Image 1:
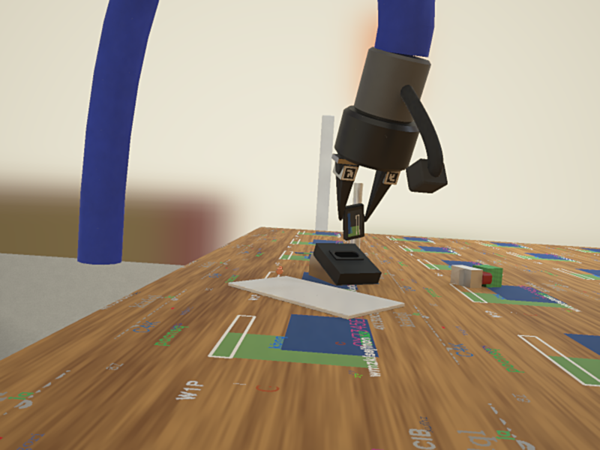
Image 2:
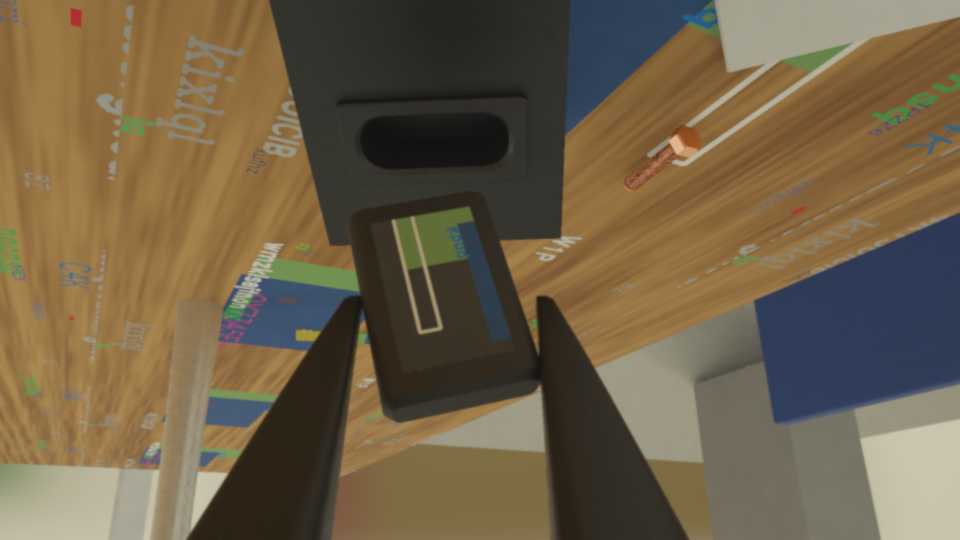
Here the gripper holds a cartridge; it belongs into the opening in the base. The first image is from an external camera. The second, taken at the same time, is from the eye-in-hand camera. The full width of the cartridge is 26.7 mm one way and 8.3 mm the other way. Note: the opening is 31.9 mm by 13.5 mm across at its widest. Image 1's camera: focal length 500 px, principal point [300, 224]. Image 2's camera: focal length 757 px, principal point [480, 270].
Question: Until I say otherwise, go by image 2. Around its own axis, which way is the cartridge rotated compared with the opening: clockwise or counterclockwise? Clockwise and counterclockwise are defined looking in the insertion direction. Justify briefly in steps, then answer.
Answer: Across its tip, its midline runs from [353, 220] to [476, 199]
Matched to the opening, that would run from [354, 222] to [476, 197]
So it's rolled about 3° clockwise
Final answer: Clockwise
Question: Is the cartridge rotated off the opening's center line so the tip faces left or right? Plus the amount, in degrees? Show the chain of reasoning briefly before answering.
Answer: Tip at [416, 210]
30 mm back along its center line: [450, 341]
If it were straight, that would be at [404, 327]
The difference has a component of 47.7 px right
At about 6.06 px/mm, that's 47.7 / 6.06 = 7.9 mm
Its rear end leans asin(7.9 / 30) = 15° that way, so its tip points left
Final answer: 15° left
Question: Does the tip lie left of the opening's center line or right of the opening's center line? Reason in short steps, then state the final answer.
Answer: Tip at [416, 210], opening at [434, 145]
Gap along the axis ≈ 22.8 mm
Pushed straight in, it lands at [422, 141]
Its miss has a component of 12.1 px left
Scale that way ≈ 4.71 px/mm
Offset = 12.1 / 4.71 = 2.6 mm
Final answer: Left
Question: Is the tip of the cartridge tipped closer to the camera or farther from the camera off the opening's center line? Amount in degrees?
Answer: 8° closer
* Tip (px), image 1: [354, 238]
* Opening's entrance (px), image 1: [346, 254]
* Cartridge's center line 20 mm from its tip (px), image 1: [353, 222]
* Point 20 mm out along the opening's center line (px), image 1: [351, 239]
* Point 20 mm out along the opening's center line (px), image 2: [430, 204]
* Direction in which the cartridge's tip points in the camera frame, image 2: [-0.24, -0.78, 0.57]
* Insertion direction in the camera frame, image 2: [0.00, -0.70, 0.72]
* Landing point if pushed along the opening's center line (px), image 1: [348, 254]
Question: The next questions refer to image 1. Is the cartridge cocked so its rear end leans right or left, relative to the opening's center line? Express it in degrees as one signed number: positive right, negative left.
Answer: -17
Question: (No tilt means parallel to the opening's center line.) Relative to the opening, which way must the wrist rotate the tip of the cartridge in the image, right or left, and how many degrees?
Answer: Left, 17 degrees
